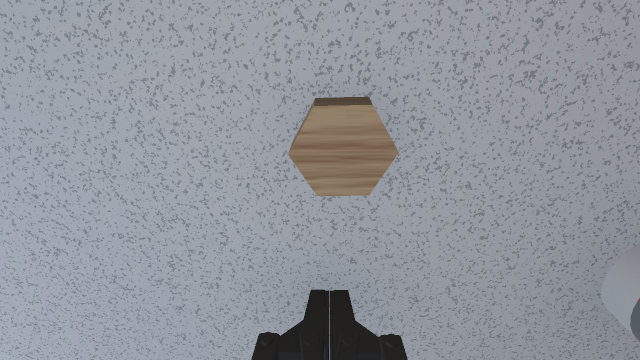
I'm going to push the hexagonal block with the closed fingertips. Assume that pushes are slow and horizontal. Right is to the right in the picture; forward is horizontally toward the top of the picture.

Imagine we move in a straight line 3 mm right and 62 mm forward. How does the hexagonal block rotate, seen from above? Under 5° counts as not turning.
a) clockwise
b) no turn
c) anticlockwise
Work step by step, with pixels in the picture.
The push goes from (329, 304) to (339, 177).
In the picture, it goes mostly up.
The center of mass is at (342, 146).
The push's line passes through the center of mass.
Pushing up, through the center of mass, slides it with almost no turn.
Answer: b

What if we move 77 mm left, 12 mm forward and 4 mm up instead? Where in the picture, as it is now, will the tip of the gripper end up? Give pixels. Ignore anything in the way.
(147, 286)

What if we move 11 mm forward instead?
(329, 285)

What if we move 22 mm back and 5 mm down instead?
(328, 329)

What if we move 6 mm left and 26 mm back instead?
(316, 344)

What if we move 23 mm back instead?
(328, 340)
